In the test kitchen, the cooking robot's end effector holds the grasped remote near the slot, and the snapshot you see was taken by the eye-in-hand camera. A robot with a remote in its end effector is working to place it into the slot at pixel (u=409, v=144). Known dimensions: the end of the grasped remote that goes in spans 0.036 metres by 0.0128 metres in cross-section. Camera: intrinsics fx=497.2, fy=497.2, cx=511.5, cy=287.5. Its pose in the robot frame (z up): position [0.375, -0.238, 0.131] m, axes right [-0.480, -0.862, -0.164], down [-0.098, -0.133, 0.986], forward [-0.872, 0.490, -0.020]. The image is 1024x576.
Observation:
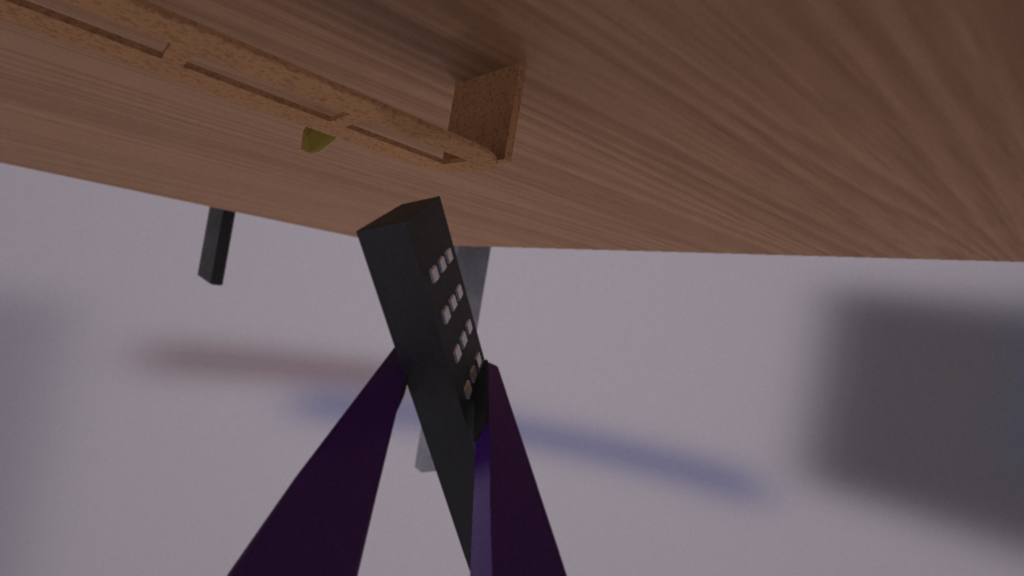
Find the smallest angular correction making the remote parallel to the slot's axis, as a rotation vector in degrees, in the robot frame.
[-10, 28, 0]
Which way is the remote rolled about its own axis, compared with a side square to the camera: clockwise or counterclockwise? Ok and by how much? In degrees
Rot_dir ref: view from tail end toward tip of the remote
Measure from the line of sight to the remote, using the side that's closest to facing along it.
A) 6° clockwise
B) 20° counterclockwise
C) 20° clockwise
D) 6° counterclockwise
B
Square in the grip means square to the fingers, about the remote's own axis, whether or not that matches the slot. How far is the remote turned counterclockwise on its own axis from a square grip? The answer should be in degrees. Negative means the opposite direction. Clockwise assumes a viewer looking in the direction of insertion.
13
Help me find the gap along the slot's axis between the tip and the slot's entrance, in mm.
23.3 mm
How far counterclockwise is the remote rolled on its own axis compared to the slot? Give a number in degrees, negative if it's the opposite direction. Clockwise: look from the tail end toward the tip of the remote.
-40
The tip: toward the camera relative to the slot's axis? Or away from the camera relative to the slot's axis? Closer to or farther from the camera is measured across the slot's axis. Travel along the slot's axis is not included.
Toward
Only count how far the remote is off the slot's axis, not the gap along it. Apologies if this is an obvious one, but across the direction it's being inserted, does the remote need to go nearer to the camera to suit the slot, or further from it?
further
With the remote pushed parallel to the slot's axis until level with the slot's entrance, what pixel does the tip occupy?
(416, 129)
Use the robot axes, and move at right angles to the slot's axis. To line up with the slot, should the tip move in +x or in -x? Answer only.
-x
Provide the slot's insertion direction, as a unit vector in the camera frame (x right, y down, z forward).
[0.16, -0.99, 0.02]
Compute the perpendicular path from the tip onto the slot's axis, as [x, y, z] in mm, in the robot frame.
[-12.3, 13.3, 0.0]
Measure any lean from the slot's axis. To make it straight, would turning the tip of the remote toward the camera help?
No
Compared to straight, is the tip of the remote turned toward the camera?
Yes
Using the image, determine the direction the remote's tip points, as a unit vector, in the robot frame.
[0.47, 0.16, -0.87]
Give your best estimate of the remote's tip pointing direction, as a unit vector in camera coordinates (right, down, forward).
[-0.22, -0.92, -0.31]
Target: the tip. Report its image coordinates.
(402, 211)
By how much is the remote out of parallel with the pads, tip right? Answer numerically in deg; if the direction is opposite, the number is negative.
-37
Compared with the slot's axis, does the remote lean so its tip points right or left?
Left
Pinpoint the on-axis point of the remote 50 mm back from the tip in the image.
(449, 369)
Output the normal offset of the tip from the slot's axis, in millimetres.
18.1 mm
